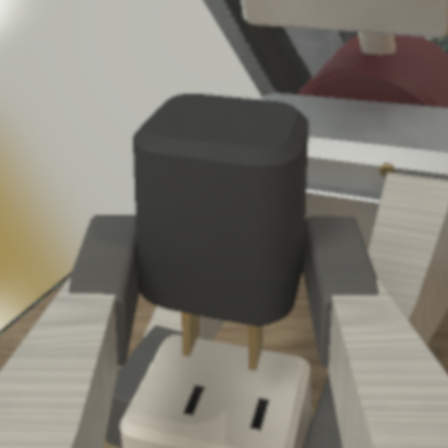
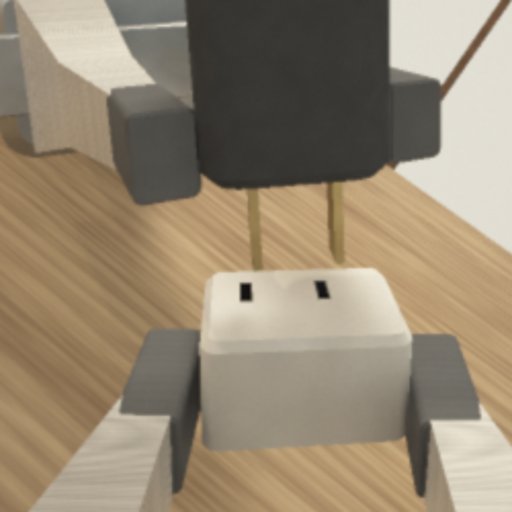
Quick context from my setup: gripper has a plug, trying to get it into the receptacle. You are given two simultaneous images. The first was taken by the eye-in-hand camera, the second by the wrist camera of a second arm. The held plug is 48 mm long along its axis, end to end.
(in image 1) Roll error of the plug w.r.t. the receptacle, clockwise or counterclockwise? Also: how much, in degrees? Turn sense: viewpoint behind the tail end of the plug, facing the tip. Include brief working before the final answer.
Across its tip, its midline runs from [187, 345] to [259, 360]
Matched to the receptacle, that would run from [187, 344] to [259, 360]
So it's rolled about 2° counterclockwise
Final answer: Counterclockwise, 2°

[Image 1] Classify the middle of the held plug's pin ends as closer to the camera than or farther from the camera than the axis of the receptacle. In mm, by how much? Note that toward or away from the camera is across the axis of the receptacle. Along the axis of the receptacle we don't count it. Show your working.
Image 1: tip at [222, 352], receptacle at [226, 406]
Image 2: tip at [297, 260], receptacle at [284, 290]
Let g be the gap along the axis, d the offset away from image 1's camera, and s the offset to the right in image 1
s ≈ 0.0 mm
In image 1 it looks 8.8 mm out along the axis: 0.7 g + 0.71 d = 8.8
In image 2 it looks 4.7 mm out along the axis: 0.9 g - 0.41 d - 0.18 s = 4.7
Solving: g = 7.5 mm, d = 5.0 mm
Final answer: Farther, 5.0 mm

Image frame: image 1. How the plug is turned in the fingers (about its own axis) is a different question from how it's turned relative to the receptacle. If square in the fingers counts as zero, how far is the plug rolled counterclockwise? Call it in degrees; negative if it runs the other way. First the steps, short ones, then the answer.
Across its tip, its midline runs from [187, 345] to [259, 360]
Square in the fingers, that would run from [185, 352] to [260, 352]
So it's rolled about 15° clockwise
Final answer: -15

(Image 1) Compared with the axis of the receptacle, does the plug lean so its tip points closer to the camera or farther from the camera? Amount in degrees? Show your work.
If it were straight, the plug would be seen about 49° from end-on
It's seen about 48° from end-on
Its tail end leans 49 - 48 = 1° closer to the camera, so its tip points farther from the camera
Final answer: Farther, 1°

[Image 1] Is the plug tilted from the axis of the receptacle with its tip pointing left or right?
Left

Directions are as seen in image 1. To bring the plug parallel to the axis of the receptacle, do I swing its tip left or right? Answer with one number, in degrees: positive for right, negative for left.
+3
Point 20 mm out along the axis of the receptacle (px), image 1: [220, 313]
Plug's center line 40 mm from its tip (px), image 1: [223, 160]
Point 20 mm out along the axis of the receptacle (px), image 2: [285, 176]
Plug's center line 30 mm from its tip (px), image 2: [288, 72]
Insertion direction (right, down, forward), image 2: [-0.02, 0.97, 0.23]
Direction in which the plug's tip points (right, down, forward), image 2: [0.04, 0.97, 0.24]
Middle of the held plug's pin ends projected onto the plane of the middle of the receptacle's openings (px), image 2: [296, 303]
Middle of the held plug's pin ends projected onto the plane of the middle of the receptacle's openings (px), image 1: [225, 385]

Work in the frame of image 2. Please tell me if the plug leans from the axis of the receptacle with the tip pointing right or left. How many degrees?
Right, 3°

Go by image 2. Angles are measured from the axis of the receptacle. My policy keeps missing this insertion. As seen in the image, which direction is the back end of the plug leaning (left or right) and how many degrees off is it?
Left, 3 degrees

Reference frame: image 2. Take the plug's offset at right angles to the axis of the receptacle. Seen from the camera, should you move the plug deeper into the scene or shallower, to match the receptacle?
Deeper

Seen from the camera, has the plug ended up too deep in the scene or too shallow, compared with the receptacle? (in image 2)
Too shallow
